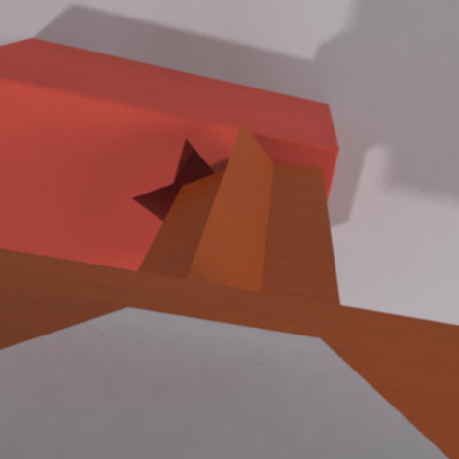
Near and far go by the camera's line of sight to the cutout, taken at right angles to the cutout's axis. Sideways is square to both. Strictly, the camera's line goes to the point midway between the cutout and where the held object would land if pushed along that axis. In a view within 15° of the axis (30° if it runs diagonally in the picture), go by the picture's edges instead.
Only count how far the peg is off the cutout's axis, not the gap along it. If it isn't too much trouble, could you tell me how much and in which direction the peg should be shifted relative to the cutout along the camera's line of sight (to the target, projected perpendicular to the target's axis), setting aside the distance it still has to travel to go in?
11.9 mm away from the camera
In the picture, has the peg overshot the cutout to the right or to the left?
It has overshot to the right.
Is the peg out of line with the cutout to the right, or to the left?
right
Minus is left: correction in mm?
-13.7 mm
